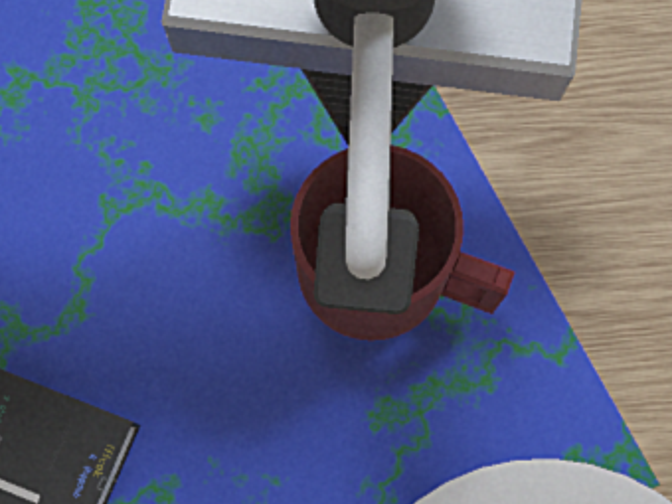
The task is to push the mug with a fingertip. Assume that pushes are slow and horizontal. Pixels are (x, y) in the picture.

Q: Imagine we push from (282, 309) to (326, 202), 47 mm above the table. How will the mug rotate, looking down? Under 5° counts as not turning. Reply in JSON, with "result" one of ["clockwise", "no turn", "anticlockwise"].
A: {"result": "clockwise"}
